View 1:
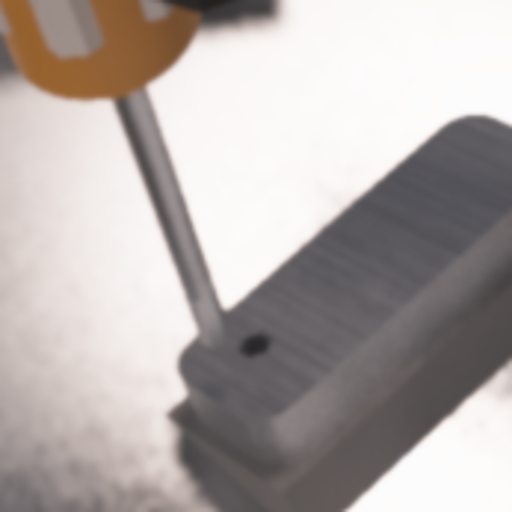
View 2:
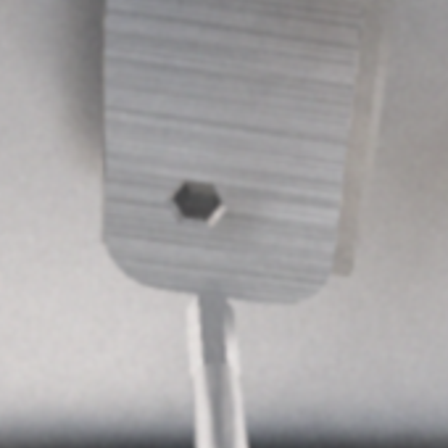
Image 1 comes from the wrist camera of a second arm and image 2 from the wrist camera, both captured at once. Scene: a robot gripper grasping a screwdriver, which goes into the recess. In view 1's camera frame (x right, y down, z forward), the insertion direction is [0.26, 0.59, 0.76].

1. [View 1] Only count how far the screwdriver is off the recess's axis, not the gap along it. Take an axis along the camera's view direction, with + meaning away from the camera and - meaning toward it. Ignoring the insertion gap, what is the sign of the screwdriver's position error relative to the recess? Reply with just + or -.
-
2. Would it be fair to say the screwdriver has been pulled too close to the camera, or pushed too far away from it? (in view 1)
pulled
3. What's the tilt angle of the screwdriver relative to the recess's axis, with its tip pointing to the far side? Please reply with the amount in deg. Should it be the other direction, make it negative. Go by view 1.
11
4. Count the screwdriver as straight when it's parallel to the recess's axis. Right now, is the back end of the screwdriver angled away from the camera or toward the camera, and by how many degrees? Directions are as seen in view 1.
Toward the camera, 11 degrees
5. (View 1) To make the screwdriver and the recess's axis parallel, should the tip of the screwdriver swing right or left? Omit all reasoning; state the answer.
right
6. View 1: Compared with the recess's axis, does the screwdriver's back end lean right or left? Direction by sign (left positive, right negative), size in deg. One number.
-3
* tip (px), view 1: (216, 337)
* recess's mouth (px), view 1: (254, 342)
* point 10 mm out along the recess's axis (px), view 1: (230, 286)
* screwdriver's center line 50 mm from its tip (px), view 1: (110, 40)
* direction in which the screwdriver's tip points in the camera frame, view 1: [0.15, 0.47, 0.87]
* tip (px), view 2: (209, 308)
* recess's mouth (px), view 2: (195, 204)
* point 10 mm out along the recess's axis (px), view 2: (179, 266)
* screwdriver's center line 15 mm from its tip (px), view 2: (219, 420)
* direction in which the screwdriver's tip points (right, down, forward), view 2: [-0.15, -0.70, 0.70]
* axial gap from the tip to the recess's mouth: 7.5 mm
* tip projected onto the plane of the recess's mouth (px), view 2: (220, 261)
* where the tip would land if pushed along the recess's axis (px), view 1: (234, 378)
